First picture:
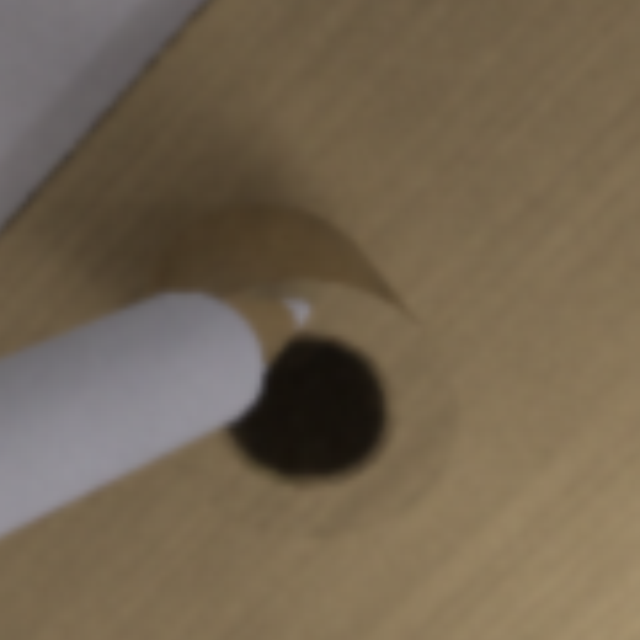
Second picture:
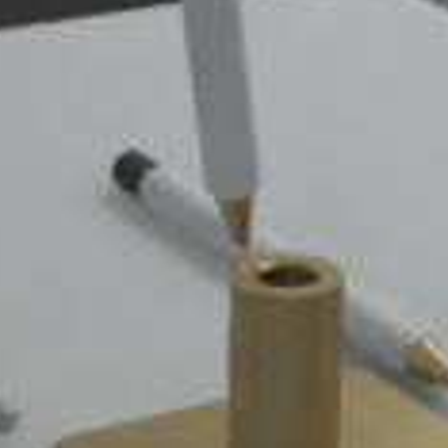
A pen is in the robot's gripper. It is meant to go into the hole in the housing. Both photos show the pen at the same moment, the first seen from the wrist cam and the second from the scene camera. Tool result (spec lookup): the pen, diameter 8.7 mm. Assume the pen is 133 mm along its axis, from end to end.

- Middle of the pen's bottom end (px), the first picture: (303, 308)
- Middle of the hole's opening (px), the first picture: (304, 409)
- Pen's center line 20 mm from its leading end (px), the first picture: (173, 367)
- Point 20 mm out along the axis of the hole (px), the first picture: (333, 479)
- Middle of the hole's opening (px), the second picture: (287, 274)
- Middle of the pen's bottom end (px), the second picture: (243, 259)
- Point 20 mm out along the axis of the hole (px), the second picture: (290, 154)
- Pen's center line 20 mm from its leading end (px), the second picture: (231, 169)
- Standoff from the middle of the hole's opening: 2 mm
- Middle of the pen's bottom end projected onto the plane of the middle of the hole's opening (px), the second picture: (242, 268)
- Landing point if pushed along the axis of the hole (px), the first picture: (301, 304)
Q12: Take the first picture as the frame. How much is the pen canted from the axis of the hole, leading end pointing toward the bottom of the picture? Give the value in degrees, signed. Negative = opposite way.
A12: -4
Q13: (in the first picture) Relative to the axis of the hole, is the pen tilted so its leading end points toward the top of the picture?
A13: Yes
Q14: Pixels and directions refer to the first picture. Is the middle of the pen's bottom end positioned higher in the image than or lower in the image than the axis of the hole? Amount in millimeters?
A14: 7 mm higher
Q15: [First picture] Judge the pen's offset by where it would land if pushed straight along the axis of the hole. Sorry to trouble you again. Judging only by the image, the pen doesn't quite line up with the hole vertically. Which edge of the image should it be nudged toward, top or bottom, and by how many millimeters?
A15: Bottom, 7 mm
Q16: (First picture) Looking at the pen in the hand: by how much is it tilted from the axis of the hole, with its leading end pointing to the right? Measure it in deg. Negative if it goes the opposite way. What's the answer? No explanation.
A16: 25
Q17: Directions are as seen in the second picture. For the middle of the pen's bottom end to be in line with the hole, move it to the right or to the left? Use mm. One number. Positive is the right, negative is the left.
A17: 7
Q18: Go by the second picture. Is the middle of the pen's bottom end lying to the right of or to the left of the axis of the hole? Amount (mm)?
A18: 7 mm left
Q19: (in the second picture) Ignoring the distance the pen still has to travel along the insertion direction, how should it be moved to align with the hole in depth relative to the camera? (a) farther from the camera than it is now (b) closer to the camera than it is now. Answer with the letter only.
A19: b
